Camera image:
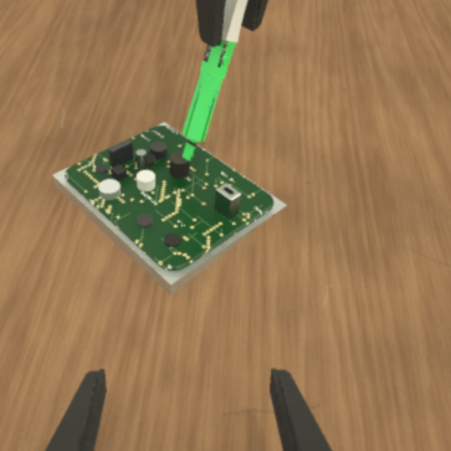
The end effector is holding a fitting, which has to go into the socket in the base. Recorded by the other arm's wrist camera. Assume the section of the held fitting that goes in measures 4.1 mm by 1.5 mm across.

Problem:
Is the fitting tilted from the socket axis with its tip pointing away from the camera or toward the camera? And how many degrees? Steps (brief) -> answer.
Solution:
If it were straight, the fitting would be seen about 52° from end-on
It's seen about 71° from end-on
Its tail end leans 71 - 52 = 19° away from the camera, so its tip points toward the camera
Answer: 19° toward
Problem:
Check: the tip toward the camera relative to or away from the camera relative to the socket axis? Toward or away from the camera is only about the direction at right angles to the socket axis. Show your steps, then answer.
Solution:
Tip at (186, 158), socket at (228, 190)
Gap along the axis ≈ 1.3 mm
Pushed straight in, it lands at (186, 161)
Its miss has a component of 26.4 px away from the camera
Scale that way ≈ 1.78 px/mm
Offset = 26.4 / 1.78 = 14.8 mm
Answer: Away
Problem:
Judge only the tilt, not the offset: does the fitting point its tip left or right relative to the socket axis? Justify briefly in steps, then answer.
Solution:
Tip at (186, 158)
50 mm back along its center line: (229, 16)
If it were straight, that would be at (191, 22)
The difference has a component of 37.2 px right
At about 3.24 px/mm, that's 37.2 / 3.24 = 11.5 mm
Its tail end leans asin(11.5 / 50) = 13° that way, so its tip points left
Answer: Left
